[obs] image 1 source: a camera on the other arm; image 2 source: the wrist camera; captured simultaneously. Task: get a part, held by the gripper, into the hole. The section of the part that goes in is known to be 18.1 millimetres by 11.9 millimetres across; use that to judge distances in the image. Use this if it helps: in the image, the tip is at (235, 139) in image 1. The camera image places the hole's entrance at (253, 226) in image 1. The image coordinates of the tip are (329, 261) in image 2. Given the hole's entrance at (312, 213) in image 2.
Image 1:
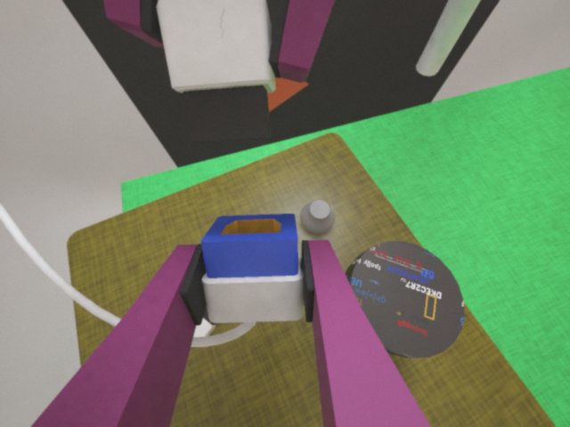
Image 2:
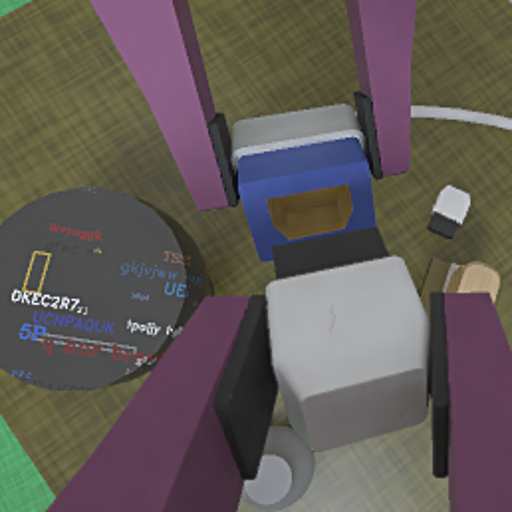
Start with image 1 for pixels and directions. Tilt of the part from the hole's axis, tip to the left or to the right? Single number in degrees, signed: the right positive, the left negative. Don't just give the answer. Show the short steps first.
Tip at (235, 139)
20 mm back along its center line: (223, 48)
If it were straight, that would be at (226, 48)
The difference has a component of 2.3 px to the left
At about 4.47 px/mm, that's 2.3 / 4.47 = 0.5 mm
Its tail end leans asin(0.5 / 20) = 1° that way, so its tip points to the right
So: +1
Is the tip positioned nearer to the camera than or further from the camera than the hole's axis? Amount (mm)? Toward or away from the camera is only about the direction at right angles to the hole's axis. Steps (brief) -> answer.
Image 1: tip at (235, 139), hole at (253, 226)
Image 2: tip at (329, 261), hole at (312, 213)
Let g be the gap along the axis, d the offset away from image 1's camera, and s the offset to the right in image 1
s ≈ -2.7 mm
In image 1 it looks 22.5 mm out along the axis: 0.93 g + 0.38 d + 0.01 s = 22.5
In image 2 it looks 8.9 mm out along the axis: 0.57 g + 0.81 d + 0.14 s = 8.9
Solving: g = 27.4 mm, d = -7.8 mm
So: Nearer, 7.8 mm
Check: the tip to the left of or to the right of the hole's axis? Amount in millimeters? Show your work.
Tip at (235, 139), hole at (253, 226)
Gap along the axis ≈ 27.5 mm
Pushed straight in, it lands at (245, 236)
Its miss has a component of 8.8 px to the left
Scale that way ≈ 3.26 px/mm
Offset = 8.8 / 3.26 = 2.7 mm
So: Left, 2.7 mm
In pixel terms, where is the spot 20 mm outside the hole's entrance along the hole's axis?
(247, 164)
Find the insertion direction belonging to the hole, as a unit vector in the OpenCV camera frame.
[0.04, 0.94, 0.33]
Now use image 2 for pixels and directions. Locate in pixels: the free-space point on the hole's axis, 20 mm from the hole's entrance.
(324, 270)
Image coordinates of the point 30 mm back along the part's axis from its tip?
(365, 400)
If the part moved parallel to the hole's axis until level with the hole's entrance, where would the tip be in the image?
(312, 181)
